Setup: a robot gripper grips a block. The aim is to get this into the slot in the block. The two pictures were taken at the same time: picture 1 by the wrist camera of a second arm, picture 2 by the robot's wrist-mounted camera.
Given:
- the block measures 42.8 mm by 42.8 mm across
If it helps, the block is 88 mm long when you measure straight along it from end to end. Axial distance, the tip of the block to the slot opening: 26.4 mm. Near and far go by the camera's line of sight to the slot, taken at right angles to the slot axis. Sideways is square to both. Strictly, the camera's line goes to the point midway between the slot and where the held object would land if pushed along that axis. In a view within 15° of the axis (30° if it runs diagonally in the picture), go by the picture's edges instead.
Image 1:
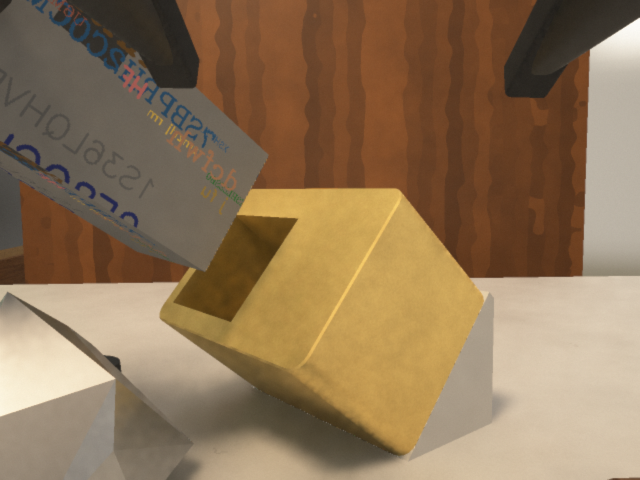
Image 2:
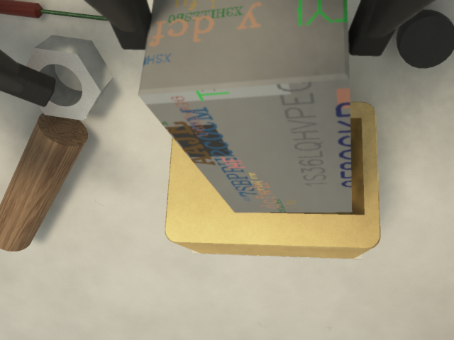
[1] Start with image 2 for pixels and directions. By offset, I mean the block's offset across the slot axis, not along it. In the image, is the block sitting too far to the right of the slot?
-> No

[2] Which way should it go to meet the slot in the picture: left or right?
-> Right

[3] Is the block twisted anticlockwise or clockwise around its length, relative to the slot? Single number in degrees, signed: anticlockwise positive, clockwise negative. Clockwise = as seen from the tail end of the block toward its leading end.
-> 0

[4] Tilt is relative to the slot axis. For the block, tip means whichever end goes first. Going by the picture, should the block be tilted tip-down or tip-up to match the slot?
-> tip-up

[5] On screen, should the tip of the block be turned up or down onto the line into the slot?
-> up

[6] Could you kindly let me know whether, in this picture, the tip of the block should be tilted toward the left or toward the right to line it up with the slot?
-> The tip should be tilted toward the left.

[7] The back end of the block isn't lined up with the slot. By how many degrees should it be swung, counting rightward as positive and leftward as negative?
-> +6°

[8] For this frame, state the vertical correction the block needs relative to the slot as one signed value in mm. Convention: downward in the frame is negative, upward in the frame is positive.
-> +5 mm
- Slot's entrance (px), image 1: [233, 262]
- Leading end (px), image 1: [201, 206]
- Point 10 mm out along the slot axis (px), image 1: [214, 246]
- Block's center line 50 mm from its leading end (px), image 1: [75, 113]
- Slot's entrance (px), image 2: [311, 164]
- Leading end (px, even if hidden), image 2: [292, 159]
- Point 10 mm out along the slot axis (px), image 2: [312, 158]
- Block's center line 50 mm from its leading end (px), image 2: [271, 91]
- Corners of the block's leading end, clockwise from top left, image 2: [243, 115], [346, 109], [349, 210], [237, 211]
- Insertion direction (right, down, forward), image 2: [0.15, 0.25, 0.96]
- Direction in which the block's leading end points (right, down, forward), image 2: [0.25, 0.37, 0.90]
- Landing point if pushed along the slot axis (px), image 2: [293, 176]
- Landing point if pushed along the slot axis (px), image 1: [252, 252]

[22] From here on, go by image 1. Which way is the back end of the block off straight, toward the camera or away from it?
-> Toward the camera, by 8°.

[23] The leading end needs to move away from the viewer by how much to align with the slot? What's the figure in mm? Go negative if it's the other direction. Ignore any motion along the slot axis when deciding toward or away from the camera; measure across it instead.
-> 6

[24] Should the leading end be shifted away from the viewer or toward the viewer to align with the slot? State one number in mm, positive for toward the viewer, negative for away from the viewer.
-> -6
